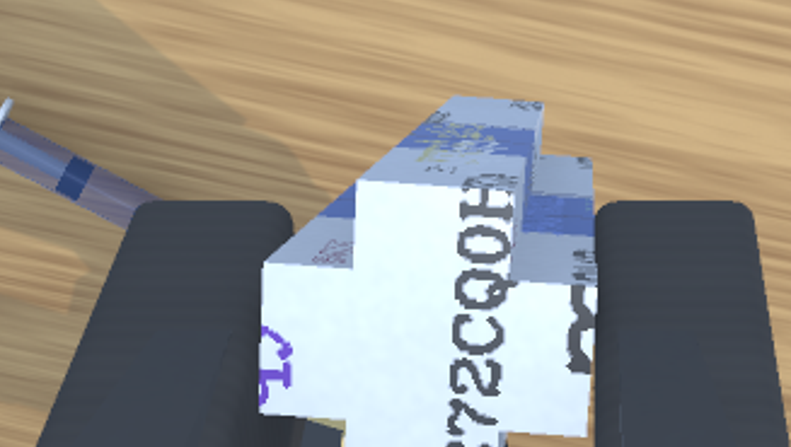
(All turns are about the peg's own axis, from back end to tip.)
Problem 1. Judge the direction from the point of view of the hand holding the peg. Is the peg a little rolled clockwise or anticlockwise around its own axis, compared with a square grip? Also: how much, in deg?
4° clockwise
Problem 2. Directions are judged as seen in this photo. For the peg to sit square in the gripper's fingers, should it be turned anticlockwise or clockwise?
Anticlockwise
